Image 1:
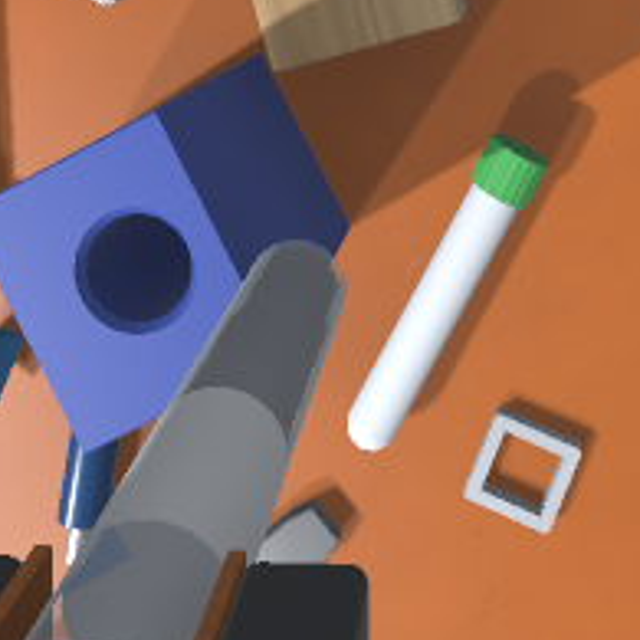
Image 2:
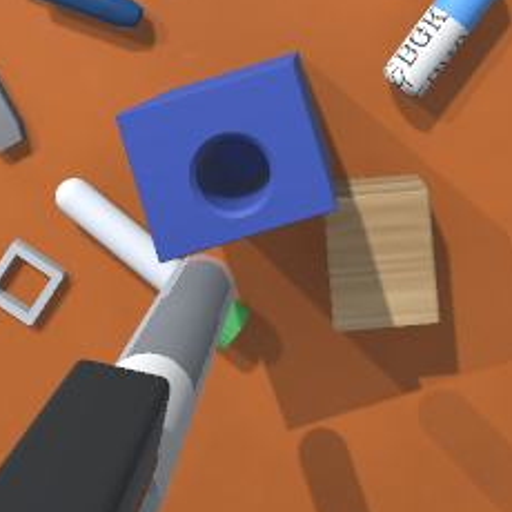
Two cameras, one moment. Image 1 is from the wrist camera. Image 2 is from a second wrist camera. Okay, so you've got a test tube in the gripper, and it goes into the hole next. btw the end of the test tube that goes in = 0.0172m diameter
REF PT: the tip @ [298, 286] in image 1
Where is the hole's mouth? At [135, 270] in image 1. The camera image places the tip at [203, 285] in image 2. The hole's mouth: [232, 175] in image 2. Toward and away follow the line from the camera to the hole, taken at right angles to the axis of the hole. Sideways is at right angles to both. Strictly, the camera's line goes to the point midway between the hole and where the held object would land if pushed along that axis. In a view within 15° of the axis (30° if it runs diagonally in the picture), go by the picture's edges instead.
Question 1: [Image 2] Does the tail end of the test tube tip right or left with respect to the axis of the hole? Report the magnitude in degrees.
left, 1°
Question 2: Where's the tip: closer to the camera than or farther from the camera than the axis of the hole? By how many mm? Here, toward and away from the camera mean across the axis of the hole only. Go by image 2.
farther, 29.0 mm
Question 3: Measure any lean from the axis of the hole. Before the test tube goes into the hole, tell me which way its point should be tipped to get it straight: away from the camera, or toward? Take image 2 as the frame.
Away
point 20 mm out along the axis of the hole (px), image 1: [88, 315]
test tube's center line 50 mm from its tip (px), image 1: [224, 444]
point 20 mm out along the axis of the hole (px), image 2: [223, 193]
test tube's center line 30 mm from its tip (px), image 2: [176, 341]
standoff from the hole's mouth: 0.5 mm
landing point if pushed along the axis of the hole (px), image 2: [203, 285]
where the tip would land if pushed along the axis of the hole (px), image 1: [298, 285]
